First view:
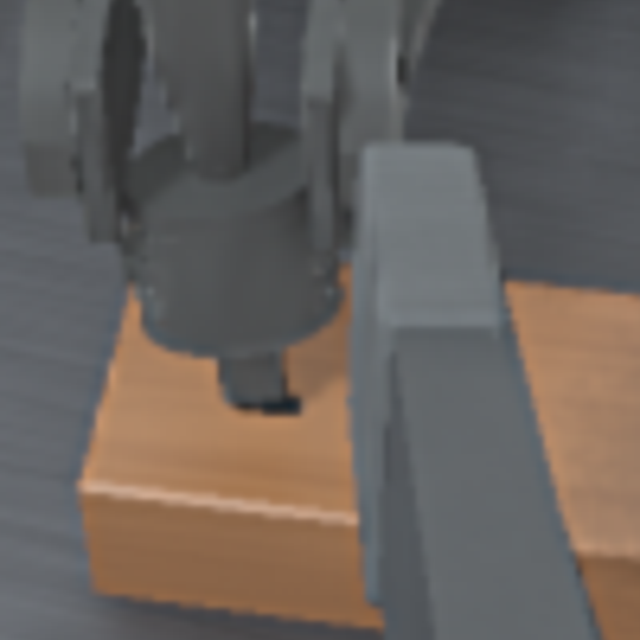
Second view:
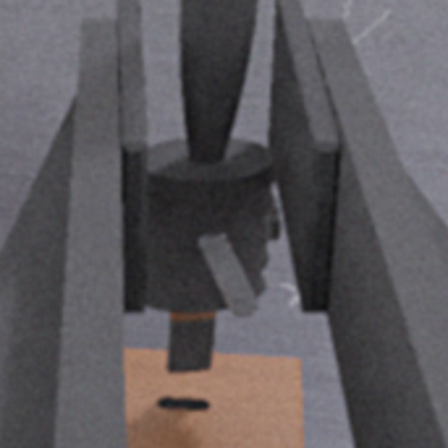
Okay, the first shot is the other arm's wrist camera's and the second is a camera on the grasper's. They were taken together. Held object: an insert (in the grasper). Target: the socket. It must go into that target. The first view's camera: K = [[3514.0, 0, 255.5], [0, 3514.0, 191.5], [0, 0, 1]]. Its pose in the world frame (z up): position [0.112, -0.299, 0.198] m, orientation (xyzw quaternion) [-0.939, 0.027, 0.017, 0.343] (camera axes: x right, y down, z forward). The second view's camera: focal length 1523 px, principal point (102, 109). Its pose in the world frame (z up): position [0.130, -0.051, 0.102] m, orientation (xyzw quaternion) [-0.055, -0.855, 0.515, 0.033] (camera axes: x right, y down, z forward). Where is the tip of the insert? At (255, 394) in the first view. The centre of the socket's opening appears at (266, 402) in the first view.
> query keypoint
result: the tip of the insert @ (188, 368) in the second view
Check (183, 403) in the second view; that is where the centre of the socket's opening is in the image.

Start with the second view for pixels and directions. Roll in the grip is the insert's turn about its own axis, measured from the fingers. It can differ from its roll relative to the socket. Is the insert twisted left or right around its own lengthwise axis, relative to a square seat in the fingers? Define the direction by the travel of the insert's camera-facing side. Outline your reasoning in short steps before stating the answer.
Across its bottom, its midline runs from (165, 370) to (211, 366)
Square in the fingers, that would run from (165, 367) to (212, 369)
So it's rolled about 12° right
=> Right

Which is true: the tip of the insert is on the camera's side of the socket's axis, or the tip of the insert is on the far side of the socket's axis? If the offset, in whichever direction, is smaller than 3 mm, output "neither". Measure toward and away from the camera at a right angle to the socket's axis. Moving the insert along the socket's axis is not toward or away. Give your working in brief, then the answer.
The second view: bottom at (188, 368), socket at (183, 403)
The first view: bottom at (255, 394), socket at (266, 402)
Let g be the gap along the axis, d the offset away from the second view's camera, and s the offset to the right in the second view
s ≈ 0.4 mm
In the second view it looks 3.2 mm out along the axis: 0.78 g + 0.63 d = 3.2
In the first view it looks 0.6 mm out along the axis: 0.6 g - 0.78 d + 0.17 s = 0.6
Solving: g = 2.9 mm, d = 1.5 mm
=> neither

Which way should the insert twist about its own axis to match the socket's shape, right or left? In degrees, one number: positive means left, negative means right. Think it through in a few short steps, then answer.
Across its bottom, its midline runs from (165, 370) to (211, 366)
Matched to the socket, that would run from (165, 366) to (212, 370)
So it's rolled about 17° right
=> 17

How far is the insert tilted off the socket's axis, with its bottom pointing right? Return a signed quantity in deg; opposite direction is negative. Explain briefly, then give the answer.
Bottom at (188, 368)
30 mm back along its center line: (212, 79)
If it were straight, that would be at (198, 79)
The difference has a component of 14.4 px right
At about 12.1 px/mm, that's 14.4 / 12.1 = 1.2 mm
Its tail end leans asin(1.2 / 30) = 2° that way, so its bottom points left
=> -2
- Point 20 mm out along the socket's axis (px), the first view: (251, 208)
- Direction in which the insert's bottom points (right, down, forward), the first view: [0.09, 0.65, 0.76]
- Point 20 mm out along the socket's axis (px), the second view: (189, 220)
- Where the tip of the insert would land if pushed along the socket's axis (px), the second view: (188, 393)
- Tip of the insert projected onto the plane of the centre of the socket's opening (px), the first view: (257, 421)

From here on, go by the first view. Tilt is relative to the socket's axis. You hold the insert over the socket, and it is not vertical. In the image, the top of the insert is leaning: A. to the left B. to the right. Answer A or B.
A

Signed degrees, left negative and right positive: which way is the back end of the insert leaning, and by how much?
-2°
